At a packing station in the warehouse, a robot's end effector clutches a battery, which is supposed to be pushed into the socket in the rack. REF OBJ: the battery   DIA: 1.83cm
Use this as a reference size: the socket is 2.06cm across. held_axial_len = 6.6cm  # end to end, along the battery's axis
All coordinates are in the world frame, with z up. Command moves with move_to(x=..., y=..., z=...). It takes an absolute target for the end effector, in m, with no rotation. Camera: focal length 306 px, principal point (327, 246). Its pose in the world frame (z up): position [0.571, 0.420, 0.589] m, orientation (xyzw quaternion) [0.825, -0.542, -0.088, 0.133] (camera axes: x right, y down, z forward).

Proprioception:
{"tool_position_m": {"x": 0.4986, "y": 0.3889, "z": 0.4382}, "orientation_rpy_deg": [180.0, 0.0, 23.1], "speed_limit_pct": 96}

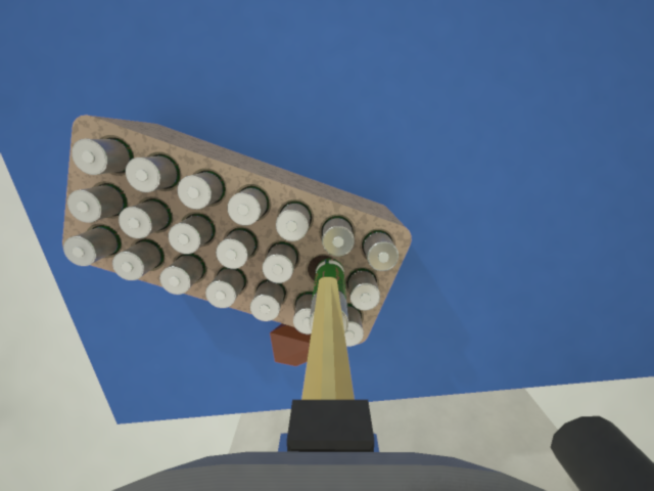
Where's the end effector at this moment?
{"x": 0.4986, "y": 0.3889, "z": 0.4382}
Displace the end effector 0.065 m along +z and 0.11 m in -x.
move_to(x=0.3886, y=0.3889, z=0.5032)
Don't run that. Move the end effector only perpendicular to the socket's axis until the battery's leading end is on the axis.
move_to(x=0.4971, y=0.3934, z=0.4382)
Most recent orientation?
[180.0, 0.0, 23.1]
